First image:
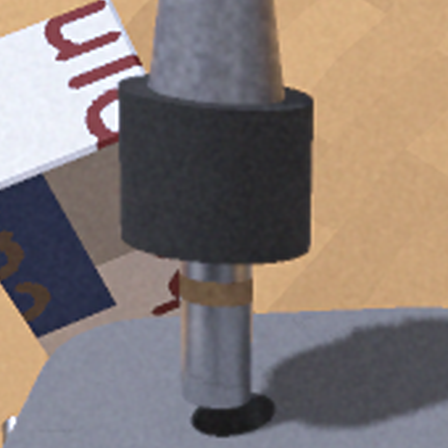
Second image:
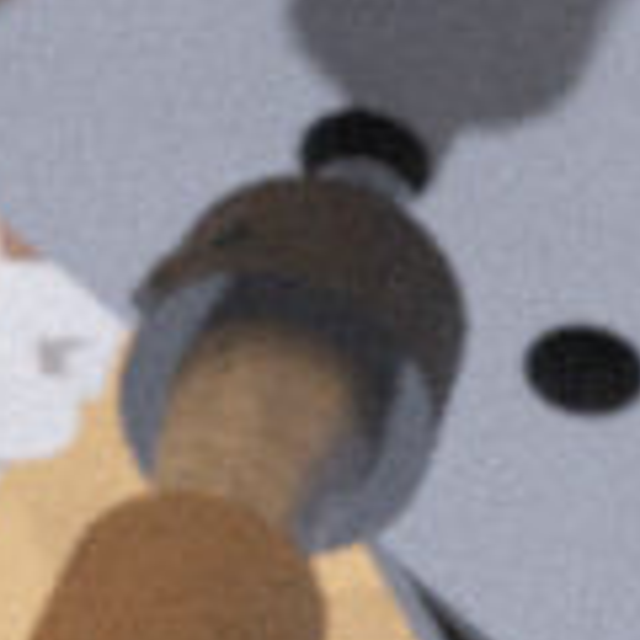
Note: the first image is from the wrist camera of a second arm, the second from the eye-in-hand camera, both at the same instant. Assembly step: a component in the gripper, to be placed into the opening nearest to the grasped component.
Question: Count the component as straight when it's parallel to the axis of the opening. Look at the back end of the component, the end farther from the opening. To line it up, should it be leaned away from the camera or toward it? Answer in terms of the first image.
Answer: Toward it
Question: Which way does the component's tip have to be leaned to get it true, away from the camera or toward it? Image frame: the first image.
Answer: Away
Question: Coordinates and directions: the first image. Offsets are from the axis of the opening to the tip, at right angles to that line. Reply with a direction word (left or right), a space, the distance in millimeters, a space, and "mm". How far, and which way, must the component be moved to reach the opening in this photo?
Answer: right 1.1 mm
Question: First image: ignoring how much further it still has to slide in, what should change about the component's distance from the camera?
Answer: make it farther
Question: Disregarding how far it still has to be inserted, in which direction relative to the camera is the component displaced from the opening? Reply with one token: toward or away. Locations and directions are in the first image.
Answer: toward
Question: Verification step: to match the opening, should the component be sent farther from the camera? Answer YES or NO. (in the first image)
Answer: YES
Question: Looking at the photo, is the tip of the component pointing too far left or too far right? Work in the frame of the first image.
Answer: It's pointing too far left.
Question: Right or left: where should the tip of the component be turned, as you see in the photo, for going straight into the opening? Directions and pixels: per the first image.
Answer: right
